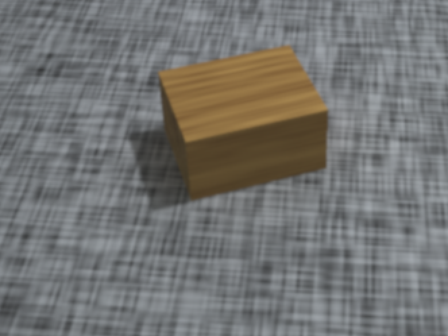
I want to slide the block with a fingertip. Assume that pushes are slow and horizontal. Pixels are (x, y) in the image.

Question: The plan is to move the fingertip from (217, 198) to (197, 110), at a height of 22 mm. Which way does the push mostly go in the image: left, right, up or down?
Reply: up

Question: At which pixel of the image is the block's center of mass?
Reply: (242, 119)

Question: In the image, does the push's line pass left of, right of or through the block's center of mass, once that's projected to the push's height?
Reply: Left of it

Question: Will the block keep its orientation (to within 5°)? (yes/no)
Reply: no
